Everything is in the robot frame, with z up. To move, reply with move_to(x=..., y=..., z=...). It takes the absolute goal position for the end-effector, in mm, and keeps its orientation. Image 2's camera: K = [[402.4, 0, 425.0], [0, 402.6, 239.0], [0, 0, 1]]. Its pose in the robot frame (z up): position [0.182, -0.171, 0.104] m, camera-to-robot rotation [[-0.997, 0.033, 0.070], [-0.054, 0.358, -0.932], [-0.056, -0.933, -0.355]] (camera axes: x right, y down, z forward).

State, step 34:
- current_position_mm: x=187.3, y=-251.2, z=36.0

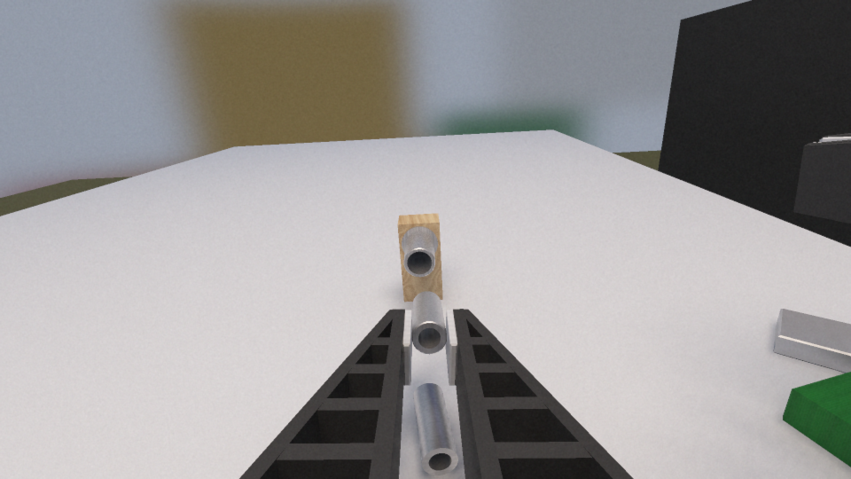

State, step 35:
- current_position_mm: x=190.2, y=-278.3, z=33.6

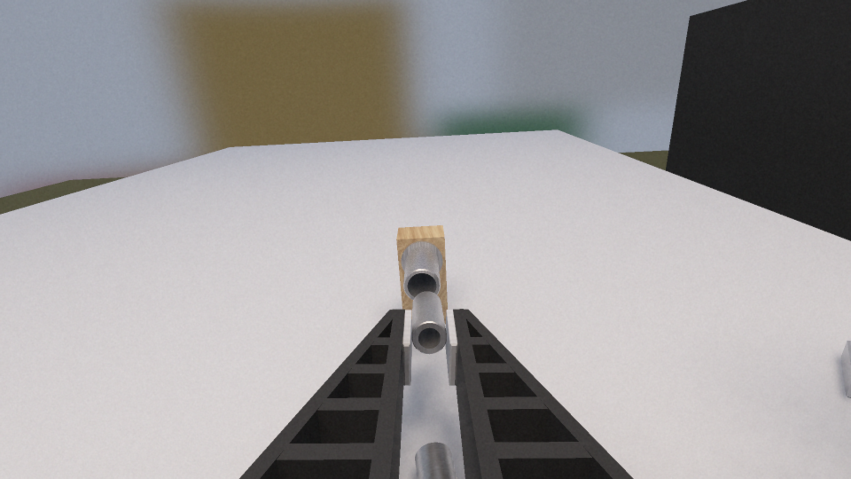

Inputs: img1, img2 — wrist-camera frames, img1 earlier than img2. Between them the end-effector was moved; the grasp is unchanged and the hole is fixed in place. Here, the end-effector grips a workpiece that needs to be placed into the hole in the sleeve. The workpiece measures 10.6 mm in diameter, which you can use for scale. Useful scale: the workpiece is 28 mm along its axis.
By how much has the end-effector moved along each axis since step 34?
x=2.9, y=-27.1, z=-2.4
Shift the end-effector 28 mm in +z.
move_to(x=190.2, y=-278.3, z=61.6)
